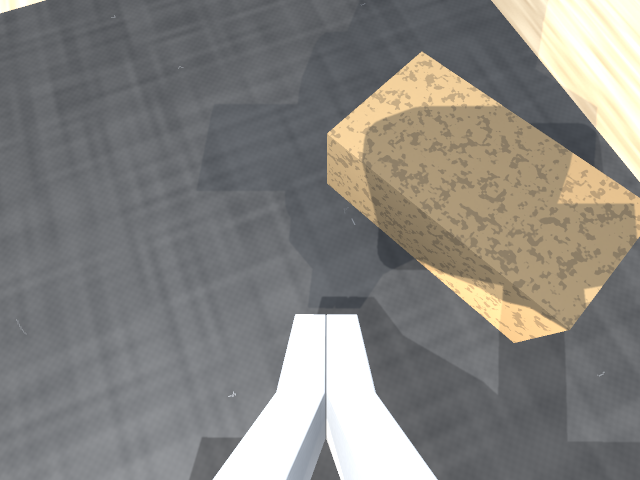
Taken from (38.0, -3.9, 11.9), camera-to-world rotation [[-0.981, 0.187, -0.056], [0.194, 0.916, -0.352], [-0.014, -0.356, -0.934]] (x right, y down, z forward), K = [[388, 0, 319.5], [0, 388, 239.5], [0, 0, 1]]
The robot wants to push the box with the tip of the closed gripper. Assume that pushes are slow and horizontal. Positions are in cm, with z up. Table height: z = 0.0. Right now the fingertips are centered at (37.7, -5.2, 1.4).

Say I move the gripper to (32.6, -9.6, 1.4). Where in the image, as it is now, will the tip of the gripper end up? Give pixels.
(456, 159)

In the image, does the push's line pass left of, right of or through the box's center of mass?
Left of it

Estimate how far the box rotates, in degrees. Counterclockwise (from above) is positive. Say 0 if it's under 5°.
-30
